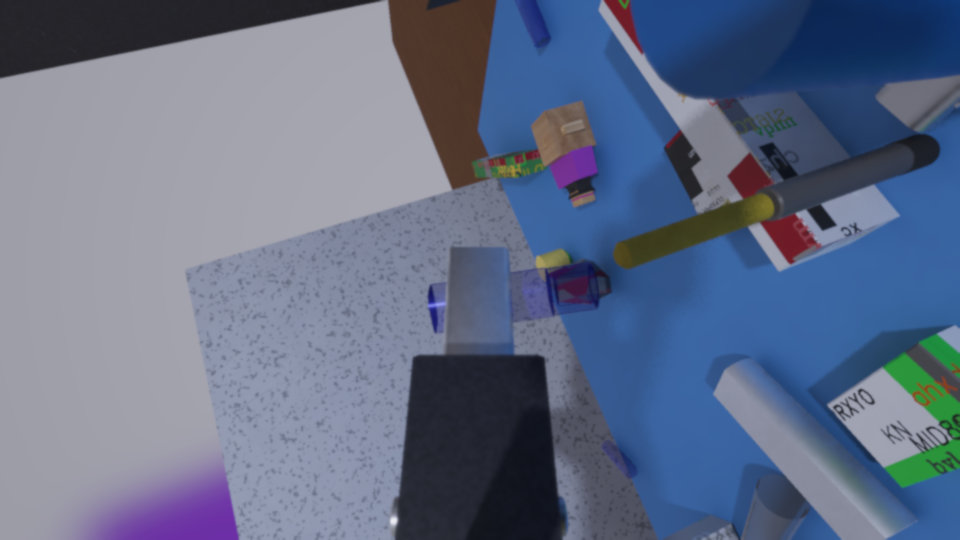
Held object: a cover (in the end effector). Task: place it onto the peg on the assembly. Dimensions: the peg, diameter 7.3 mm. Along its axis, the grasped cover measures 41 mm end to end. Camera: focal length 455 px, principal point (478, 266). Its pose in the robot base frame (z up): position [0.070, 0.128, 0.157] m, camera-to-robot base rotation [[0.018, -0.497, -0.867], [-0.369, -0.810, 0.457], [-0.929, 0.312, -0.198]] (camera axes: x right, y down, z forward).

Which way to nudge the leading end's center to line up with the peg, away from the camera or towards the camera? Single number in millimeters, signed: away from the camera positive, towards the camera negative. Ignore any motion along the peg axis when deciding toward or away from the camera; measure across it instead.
-4
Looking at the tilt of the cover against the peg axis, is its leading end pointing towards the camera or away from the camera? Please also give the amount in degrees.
Towards, 13°
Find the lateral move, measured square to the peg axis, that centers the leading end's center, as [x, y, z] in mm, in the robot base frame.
[5.6, 2.6, 0.0]
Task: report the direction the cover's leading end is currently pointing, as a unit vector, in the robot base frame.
[0.13, -0.27, -0.96]
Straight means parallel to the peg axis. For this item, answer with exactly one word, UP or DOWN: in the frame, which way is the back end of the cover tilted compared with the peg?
UP
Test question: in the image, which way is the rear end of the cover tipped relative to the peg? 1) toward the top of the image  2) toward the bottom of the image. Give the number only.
1
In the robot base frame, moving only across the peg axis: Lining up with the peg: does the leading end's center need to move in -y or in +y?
+y
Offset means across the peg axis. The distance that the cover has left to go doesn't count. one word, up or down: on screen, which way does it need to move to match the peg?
up
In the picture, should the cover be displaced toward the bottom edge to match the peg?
No
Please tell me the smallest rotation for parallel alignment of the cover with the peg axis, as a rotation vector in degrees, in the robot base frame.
[15, 8, 0]
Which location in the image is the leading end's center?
(593, 285)
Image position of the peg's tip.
(617, 257)
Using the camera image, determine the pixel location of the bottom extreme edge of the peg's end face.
(621, 265)
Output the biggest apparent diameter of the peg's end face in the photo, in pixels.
17 px
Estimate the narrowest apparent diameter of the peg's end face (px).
8 px
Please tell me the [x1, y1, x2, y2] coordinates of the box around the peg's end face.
[613, 249, 622, 265]
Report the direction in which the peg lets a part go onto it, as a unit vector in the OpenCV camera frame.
[0.93, -0.31, 0.20]
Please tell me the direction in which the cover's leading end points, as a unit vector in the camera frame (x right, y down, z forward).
[0.99, -0.15, -0.05]
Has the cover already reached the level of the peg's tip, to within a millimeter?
No
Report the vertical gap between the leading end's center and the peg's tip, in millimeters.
7 mm
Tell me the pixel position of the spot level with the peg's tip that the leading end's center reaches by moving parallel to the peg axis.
(616, 276)
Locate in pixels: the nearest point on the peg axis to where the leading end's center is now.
(593, 266)
